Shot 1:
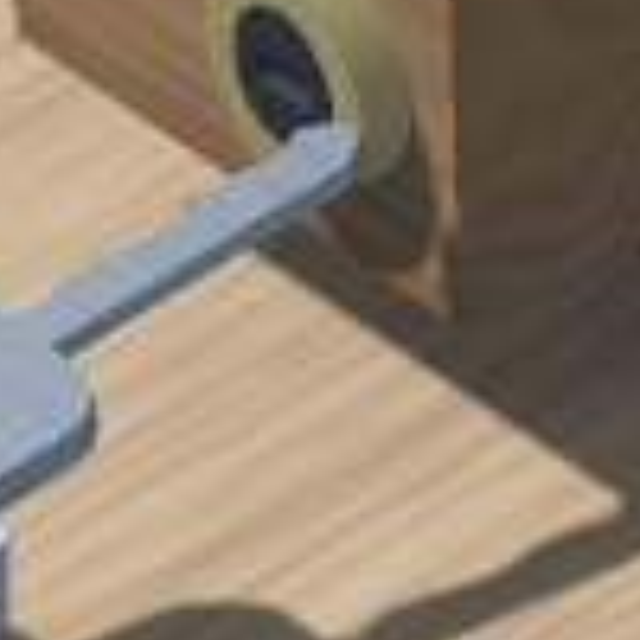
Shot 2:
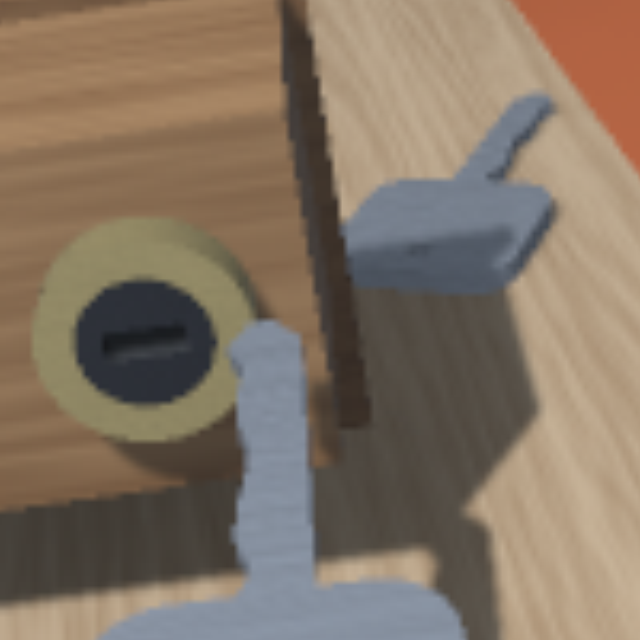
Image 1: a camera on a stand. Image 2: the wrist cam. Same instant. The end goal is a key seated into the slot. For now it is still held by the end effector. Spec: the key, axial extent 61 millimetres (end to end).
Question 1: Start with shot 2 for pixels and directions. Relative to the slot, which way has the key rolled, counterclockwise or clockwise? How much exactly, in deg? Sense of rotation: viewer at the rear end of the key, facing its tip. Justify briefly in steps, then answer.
Across its tip, its midline runs from (251,333) to (274,330)
Matched to the slot, that would run from (251,333) to (274,330)
So it's rolled about 0°
So: 0 deg

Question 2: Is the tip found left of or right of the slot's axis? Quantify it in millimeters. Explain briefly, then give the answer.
Tip at (263,331), slot at (144,343)
Gap along the axis ≈ 1.3 mm
Pushed straight in, it lands at (262,324)
Its miss has a component of 117.1 px right
Scale that way ≈ 11.12 px/mm
Offset = 117.1 / 11.12 = 10.5 mm
So: right, 10.5 mm

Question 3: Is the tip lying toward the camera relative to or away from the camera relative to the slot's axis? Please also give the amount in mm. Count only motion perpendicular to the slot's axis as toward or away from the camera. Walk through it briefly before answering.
Shot 2: tip at (263,331), slot at (144,343)
Shot 1: tip at (354,138), slot at (282,80)
Let g be the gap along the axis, d the offset away from shot 2's camera, and s the offset to the right in shot 2
s ≈ 10.5 mm
In shot 2 it looks -2.1 mm out along the axis: 0.49 g + 0.87 d - 0.06 s = -2.1
In shot 1 it looks -3.3 mm out along the axis: 0.86 g + 0.39 d - 0.33 s = -3.3
Solving: g = 1.3 mm, d = -2.4 mm
So: toward, 2.4 mm

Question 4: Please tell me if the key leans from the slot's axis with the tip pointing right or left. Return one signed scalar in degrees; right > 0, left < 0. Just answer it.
-1

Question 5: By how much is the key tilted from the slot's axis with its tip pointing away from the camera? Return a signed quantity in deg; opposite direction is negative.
-8

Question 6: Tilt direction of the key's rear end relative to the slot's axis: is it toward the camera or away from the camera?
away
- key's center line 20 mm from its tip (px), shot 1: (156,258)
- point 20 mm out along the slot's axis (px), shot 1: (84,171)
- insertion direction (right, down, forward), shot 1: [0.79, -0.41, 0.46]
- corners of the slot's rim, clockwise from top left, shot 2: (100,335), (183,323), (189,351), (106,363)
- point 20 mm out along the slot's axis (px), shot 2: (131,467)
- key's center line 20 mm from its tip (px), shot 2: (267,484)
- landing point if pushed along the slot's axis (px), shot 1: (366,132)

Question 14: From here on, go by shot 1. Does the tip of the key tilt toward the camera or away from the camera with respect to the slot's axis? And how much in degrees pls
toward, 5 deg

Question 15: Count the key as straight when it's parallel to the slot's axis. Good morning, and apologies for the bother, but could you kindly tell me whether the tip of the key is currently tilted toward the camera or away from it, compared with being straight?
Toward
